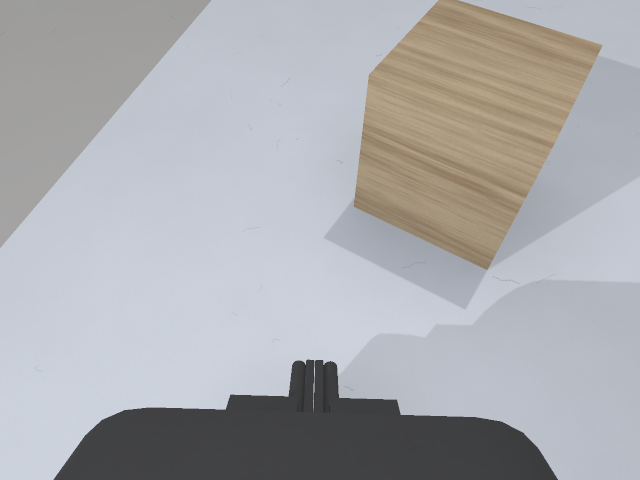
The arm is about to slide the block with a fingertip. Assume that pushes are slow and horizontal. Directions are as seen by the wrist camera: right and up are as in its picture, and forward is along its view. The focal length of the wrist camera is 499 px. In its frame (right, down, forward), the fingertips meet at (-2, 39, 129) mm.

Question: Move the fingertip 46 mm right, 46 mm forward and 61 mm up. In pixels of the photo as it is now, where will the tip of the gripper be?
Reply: (447, 178)

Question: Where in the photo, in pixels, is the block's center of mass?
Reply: (465, 134)

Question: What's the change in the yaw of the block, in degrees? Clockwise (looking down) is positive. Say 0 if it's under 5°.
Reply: 0
